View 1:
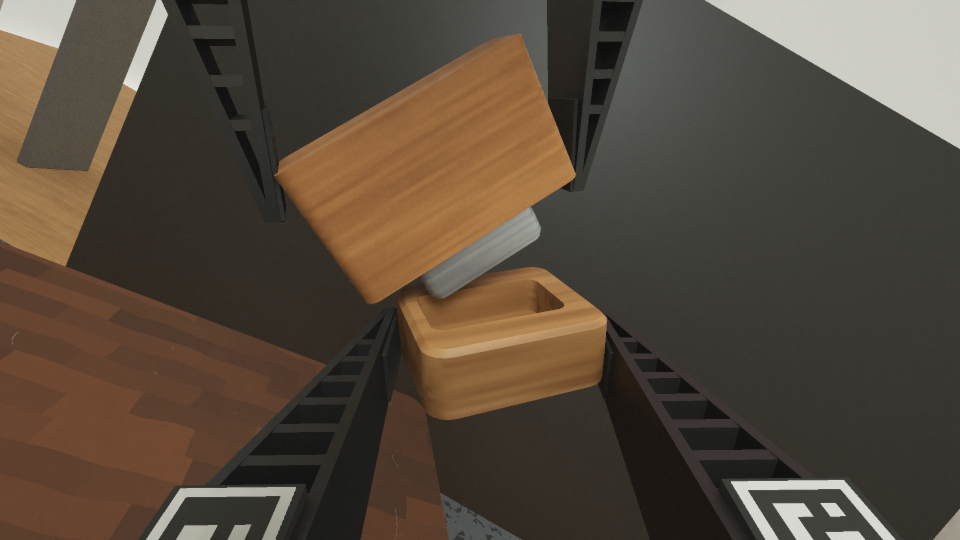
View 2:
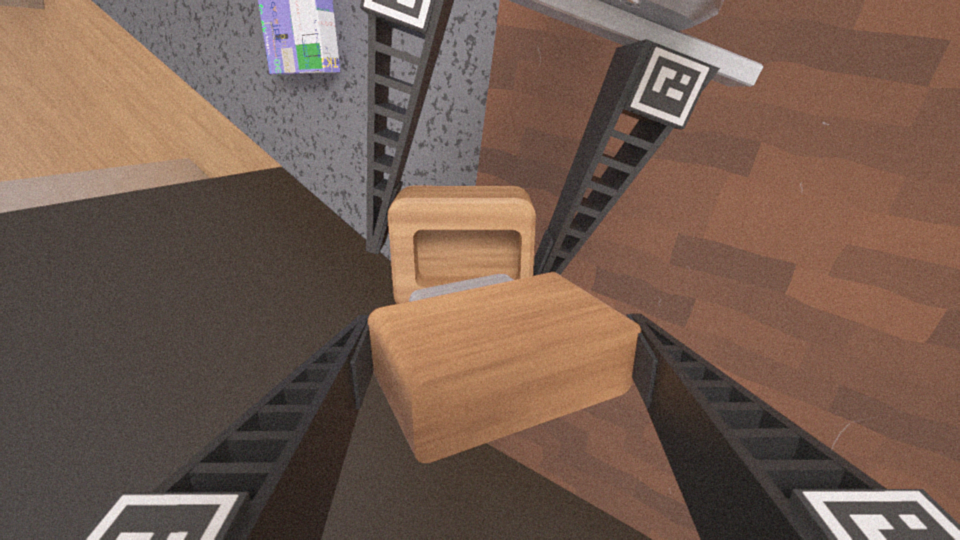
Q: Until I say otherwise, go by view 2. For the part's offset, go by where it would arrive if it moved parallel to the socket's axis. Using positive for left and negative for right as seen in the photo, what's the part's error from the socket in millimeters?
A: +1.3 mm
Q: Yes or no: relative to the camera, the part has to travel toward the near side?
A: Yes
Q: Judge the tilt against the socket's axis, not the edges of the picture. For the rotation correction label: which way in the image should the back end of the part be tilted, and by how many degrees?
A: Left, 26.1°
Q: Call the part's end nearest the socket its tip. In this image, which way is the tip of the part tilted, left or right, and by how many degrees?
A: Left, 26.1 degrees
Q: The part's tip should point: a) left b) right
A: b
